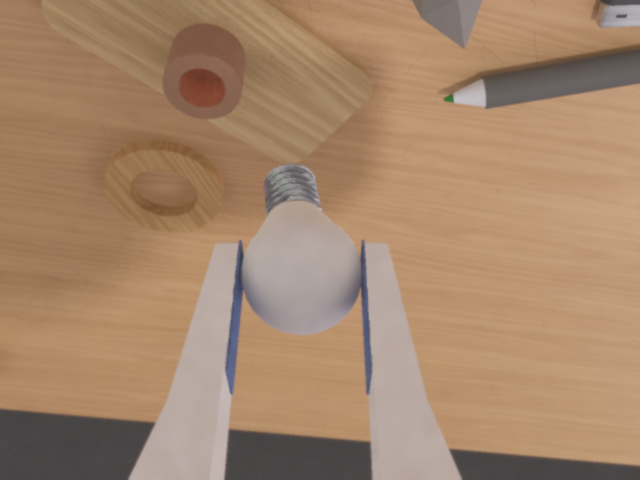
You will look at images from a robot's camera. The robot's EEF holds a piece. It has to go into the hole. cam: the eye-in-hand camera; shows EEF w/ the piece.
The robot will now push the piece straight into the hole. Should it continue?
Not yet. Swing the piece's rear end 7 deg left, pivoting on its leading end. Move the piece 28 mm left and 9 mm to the far side. Then push it straight in.
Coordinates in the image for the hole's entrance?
(202, 88)
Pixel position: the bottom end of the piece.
(289, 181)
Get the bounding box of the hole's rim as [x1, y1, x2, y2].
[178, 68, 225, 107]
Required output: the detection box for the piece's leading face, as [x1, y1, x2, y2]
[263, 162, 315, 199]
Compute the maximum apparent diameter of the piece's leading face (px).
51 px
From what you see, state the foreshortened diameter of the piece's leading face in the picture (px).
37 px
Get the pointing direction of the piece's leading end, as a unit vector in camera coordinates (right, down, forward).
[-0.12, -0.75, 0.65]
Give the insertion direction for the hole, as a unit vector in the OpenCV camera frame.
[0.00, -0.76, 0.66]
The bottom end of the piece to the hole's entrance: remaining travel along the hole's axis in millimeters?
46 mm
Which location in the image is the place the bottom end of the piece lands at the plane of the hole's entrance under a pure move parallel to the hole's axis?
(294, 77)
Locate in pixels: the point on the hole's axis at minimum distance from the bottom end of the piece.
(181, 192)
